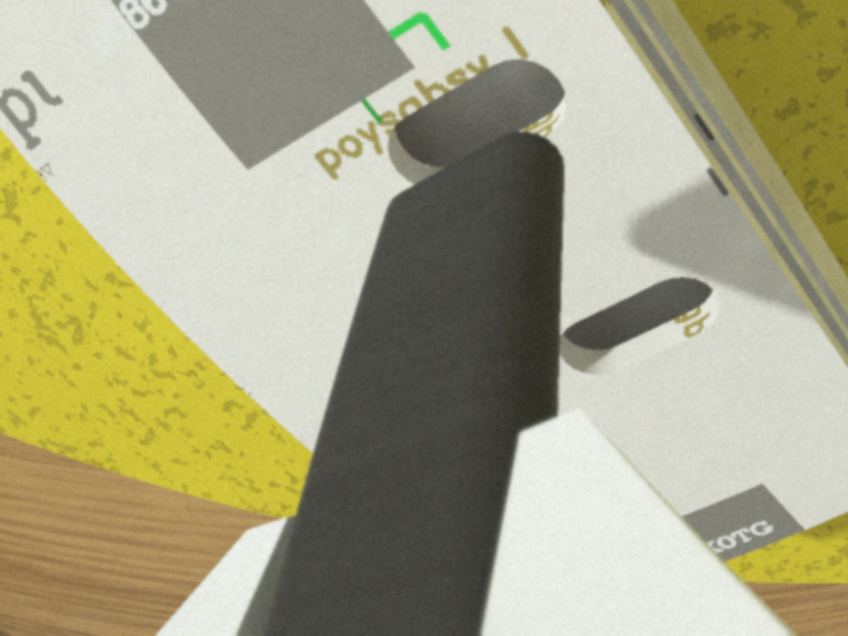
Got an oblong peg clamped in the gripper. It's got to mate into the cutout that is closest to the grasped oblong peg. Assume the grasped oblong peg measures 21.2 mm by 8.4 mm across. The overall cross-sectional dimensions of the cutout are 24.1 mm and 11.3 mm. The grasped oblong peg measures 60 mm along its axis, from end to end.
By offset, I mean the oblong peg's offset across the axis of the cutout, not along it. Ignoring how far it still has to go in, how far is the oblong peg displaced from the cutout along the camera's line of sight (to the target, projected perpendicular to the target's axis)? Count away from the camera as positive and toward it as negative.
-2 mm
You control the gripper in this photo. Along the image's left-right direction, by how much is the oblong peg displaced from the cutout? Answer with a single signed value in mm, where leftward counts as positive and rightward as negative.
-1 mm
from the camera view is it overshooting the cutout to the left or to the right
to the right
